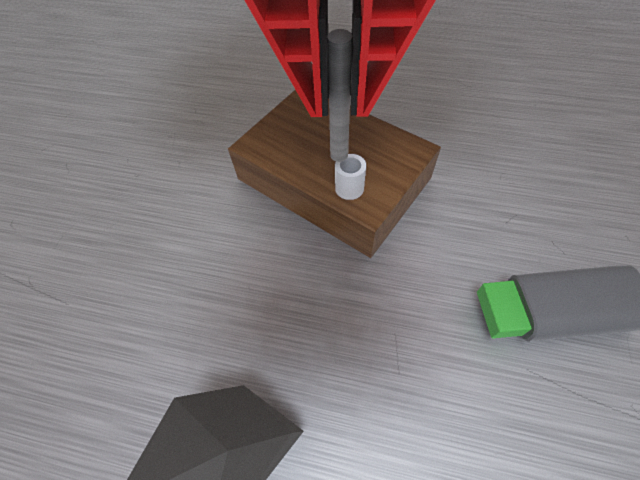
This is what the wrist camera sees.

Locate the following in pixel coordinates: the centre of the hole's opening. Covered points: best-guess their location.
(350, 165)
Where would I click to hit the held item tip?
(339, 154)
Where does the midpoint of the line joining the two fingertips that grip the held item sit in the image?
(339, 97)
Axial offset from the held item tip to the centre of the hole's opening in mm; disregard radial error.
4.0 mm
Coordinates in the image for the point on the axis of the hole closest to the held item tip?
(351, 156)
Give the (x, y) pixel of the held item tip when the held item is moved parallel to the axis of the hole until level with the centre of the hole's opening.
(339, 163)
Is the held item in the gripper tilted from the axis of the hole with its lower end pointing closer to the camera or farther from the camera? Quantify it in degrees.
1° farther
